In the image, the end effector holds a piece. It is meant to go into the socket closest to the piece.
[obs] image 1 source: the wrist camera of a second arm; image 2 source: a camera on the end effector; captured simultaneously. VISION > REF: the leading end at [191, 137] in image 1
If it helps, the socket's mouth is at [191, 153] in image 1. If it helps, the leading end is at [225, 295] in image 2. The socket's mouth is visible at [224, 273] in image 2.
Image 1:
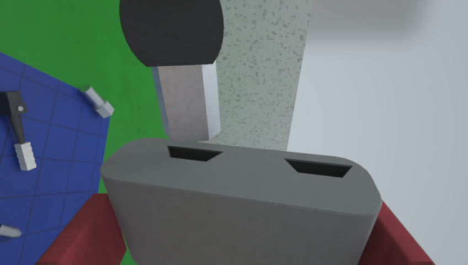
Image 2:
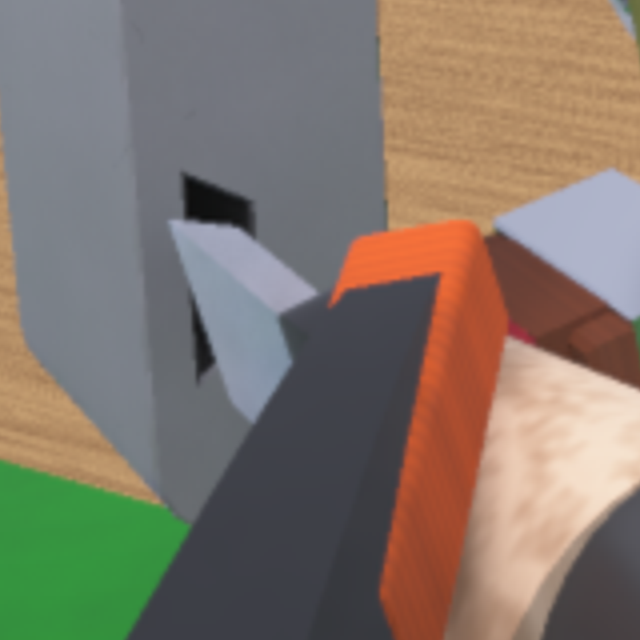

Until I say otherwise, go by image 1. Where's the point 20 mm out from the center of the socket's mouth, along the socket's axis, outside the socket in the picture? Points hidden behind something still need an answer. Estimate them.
[183, 93]
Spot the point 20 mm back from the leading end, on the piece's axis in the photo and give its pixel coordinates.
[182, 73]
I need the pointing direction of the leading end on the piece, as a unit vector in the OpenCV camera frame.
[0.03, 0.88, 0.47]
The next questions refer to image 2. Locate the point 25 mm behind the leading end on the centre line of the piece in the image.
[353, 410]
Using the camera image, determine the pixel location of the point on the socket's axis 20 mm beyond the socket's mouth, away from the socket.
[320, 351]
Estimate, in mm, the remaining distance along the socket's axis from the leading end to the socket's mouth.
5.0 mm
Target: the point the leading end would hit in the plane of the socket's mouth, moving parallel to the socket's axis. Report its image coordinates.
[204, 277]
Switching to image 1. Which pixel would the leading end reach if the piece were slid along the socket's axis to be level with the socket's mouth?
[193, 150]
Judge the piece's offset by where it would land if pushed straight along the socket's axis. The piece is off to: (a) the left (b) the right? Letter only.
b
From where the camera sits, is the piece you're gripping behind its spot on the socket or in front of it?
Behind
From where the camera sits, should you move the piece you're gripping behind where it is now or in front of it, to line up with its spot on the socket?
In front
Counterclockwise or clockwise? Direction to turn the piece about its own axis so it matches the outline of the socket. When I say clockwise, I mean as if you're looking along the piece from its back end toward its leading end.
Clockwise
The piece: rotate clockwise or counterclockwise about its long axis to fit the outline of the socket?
Clockwise
